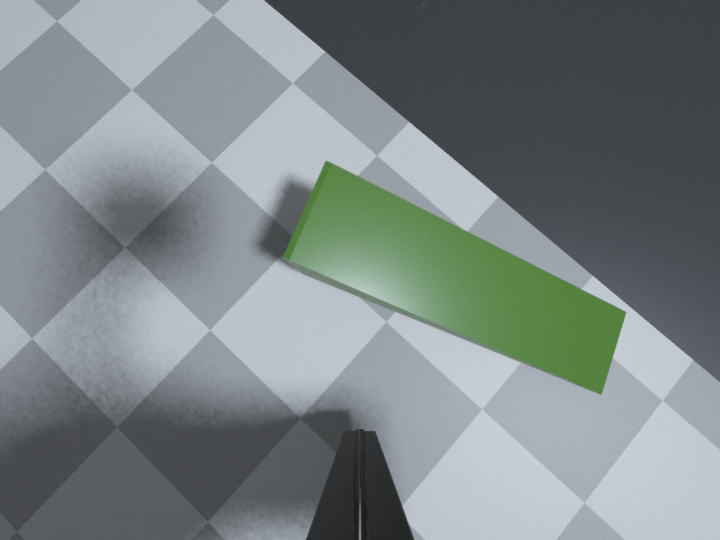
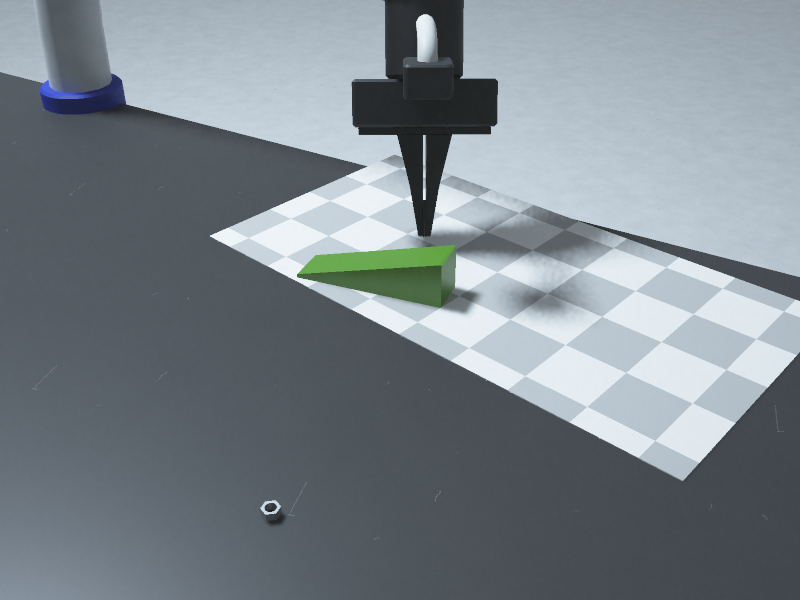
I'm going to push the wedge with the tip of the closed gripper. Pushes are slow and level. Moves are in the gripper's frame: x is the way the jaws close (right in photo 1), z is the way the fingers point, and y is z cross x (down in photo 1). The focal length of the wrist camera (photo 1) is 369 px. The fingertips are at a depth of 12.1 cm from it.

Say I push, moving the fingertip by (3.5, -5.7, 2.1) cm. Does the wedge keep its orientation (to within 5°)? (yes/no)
no

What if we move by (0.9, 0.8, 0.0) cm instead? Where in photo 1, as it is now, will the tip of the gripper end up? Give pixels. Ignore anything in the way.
(386, 468)
